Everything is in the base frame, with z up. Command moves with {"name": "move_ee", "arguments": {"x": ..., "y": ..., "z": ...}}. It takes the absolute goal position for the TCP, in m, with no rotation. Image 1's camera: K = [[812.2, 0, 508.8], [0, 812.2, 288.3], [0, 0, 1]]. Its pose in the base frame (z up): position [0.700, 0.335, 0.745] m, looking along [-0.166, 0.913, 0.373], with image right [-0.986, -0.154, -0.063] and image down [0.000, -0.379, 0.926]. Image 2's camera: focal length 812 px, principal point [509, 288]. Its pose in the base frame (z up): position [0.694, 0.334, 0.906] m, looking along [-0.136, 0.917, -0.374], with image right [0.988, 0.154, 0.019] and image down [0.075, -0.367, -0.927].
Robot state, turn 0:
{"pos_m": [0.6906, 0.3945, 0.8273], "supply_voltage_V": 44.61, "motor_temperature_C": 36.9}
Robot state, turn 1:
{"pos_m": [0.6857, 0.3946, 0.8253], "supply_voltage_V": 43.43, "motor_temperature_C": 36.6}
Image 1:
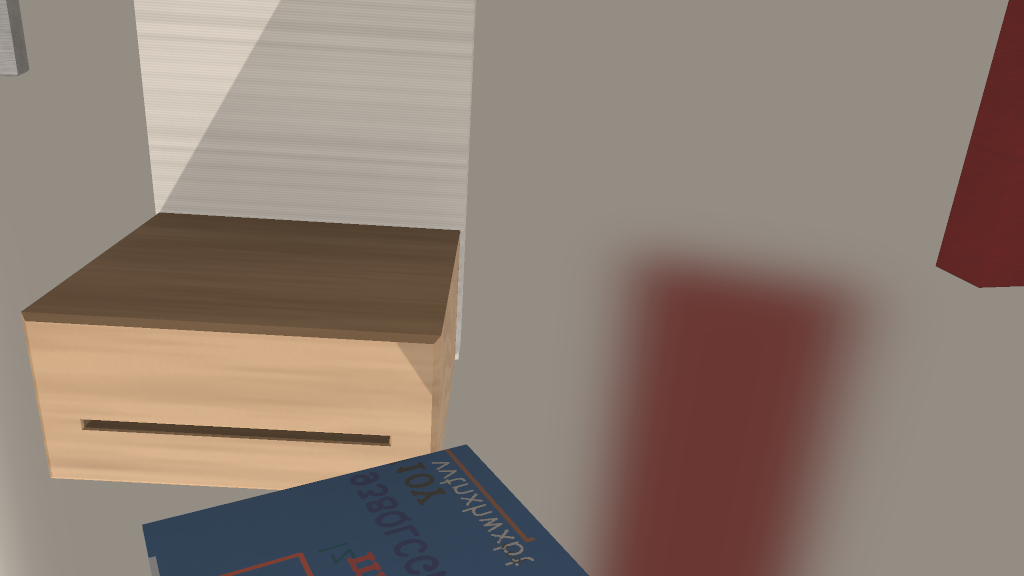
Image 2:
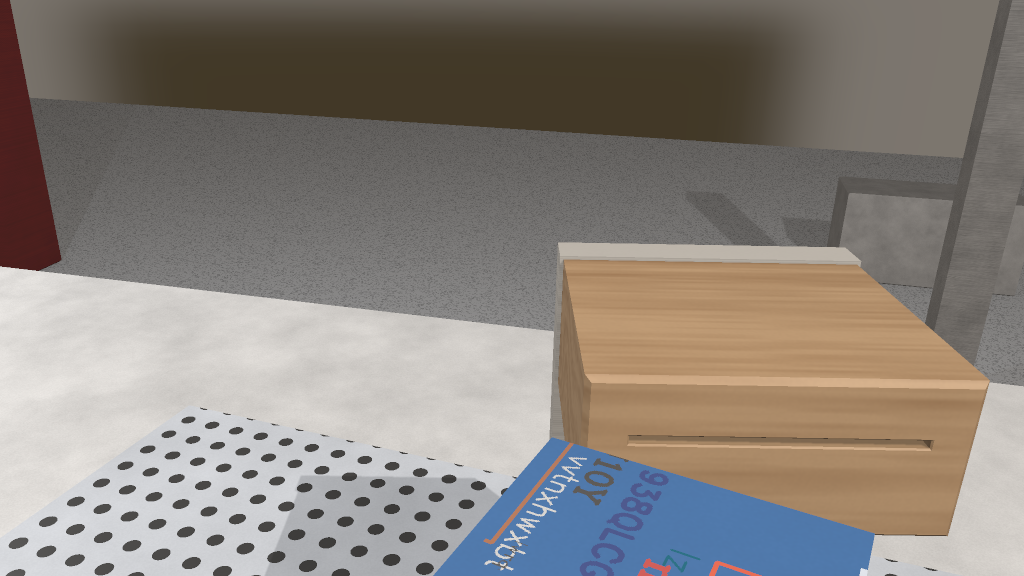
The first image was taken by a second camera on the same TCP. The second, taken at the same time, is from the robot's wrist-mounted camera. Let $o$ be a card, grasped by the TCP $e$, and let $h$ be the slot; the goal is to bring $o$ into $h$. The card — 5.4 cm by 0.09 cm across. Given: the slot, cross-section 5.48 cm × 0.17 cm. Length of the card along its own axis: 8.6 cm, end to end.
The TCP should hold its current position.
{"name": "move_ee", "arguments": {"x": 0.6857, "y": 0.3946, "z": 0.8253}}

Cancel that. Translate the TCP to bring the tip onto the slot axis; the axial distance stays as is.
{"name": "move_ee", "arguments": {"x": 0.7030, "y": 0.3973, "z": 0.8249}}

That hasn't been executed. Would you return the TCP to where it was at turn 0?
{"name": "move_ee", "arguments": {"x": 0.6906, "y": 0.3945, "z": 0.8273}}
